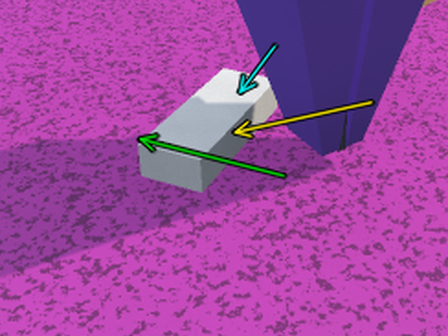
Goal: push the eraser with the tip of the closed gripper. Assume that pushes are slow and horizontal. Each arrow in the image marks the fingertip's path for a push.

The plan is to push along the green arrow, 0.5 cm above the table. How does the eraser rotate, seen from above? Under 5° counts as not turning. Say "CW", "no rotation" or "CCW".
CW
